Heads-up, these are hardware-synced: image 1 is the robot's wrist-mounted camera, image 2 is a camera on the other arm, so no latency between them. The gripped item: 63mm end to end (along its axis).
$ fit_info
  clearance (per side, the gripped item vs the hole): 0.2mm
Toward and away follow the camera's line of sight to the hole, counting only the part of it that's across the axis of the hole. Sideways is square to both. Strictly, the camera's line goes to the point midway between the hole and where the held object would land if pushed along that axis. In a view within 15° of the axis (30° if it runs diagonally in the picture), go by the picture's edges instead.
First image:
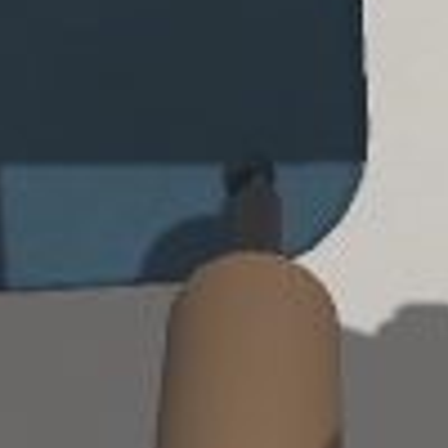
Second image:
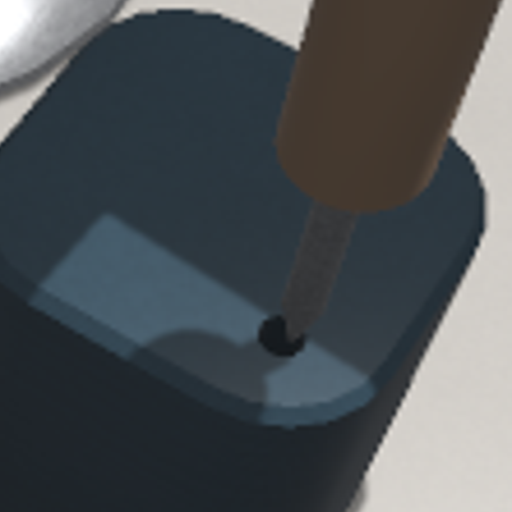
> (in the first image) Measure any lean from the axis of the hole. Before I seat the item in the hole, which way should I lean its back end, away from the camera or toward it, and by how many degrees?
Toward the camera, by 2 degrees.

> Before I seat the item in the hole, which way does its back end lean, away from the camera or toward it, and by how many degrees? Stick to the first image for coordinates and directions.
Away from the camera, by 2 degrees.

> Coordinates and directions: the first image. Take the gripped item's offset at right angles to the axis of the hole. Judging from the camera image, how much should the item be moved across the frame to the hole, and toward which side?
1 mm toward the left
